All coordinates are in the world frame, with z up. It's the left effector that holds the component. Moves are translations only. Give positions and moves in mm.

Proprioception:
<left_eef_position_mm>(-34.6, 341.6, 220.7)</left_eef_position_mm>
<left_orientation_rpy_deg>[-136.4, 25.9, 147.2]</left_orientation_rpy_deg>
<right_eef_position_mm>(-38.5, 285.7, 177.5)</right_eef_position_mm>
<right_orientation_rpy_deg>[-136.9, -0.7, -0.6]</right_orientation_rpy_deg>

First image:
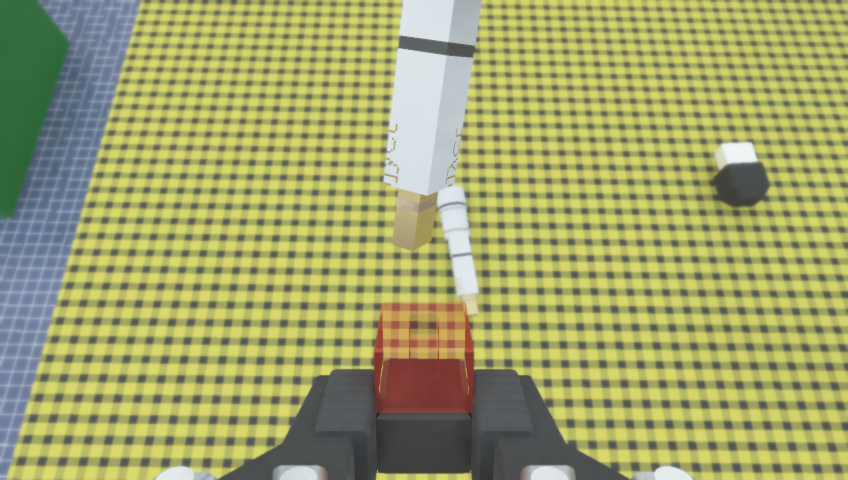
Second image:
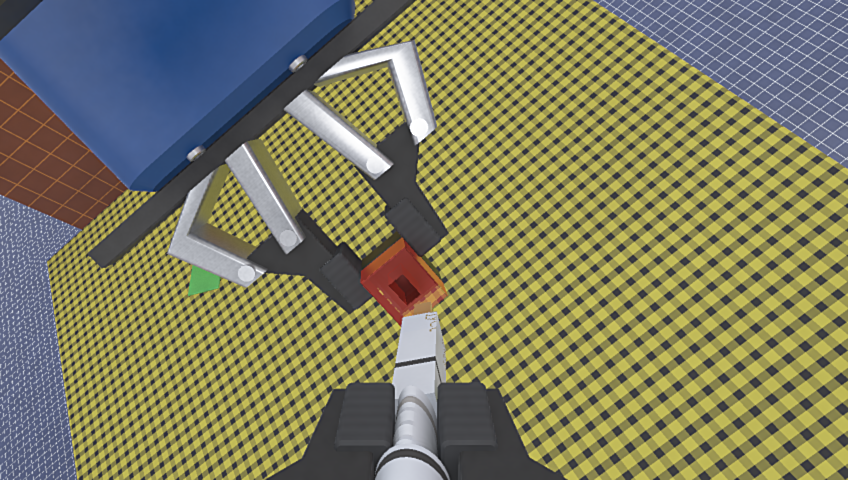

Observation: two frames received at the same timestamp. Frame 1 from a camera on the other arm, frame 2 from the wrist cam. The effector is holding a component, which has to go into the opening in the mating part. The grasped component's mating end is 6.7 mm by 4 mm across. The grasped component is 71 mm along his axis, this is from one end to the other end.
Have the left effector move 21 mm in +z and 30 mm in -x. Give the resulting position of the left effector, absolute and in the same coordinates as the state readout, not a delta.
(-64.6, 341.6, 241.7)
